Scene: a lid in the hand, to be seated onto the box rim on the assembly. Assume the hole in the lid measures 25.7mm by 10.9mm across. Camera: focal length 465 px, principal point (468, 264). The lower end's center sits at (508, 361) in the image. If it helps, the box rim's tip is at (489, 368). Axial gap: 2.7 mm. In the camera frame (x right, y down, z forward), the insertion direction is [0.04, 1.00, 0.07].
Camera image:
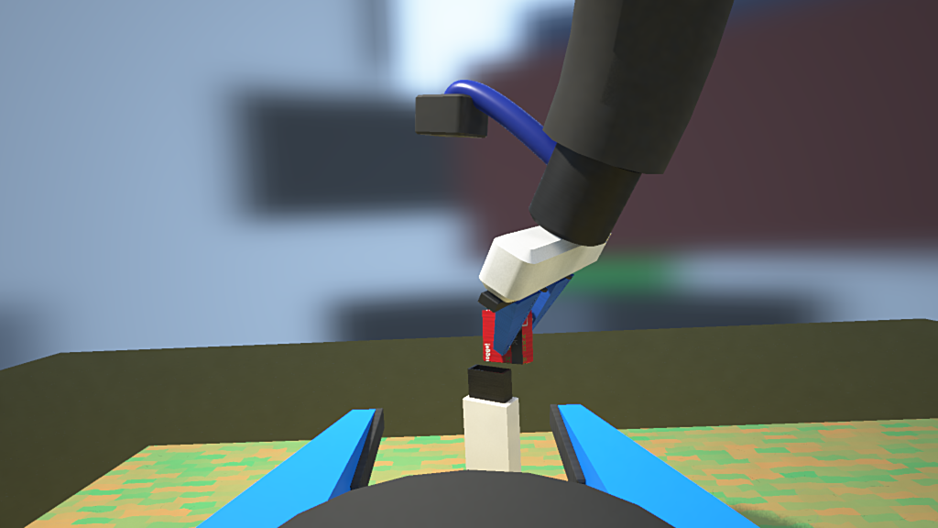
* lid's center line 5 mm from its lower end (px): (507, 353)
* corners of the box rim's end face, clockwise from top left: (467, 368), (476, 364), (511, 368), (503, 373)
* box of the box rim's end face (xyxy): [467, 364, 511, 373]
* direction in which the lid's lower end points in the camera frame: [0.02, 1.00, -0.04]
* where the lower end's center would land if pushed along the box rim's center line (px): (508, 365)
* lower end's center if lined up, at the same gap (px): (489, 364)
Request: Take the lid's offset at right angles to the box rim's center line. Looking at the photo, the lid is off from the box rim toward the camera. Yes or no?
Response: No
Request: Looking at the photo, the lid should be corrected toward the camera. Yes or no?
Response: Yes
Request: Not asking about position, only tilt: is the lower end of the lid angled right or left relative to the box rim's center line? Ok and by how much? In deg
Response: 1° left
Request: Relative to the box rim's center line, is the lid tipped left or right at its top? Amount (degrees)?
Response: 1° right
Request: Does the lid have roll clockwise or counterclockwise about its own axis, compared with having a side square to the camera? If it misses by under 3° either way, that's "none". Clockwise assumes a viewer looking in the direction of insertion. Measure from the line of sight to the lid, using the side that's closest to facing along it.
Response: clockwise
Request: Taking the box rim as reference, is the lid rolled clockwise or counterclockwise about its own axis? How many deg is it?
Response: 3° clockwise
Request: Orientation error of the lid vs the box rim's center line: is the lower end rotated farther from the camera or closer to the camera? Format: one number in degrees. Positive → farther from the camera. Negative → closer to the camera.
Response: -7
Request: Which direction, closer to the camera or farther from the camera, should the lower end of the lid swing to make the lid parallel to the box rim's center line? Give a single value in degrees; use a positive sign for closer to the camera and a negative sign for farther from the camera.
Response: -7
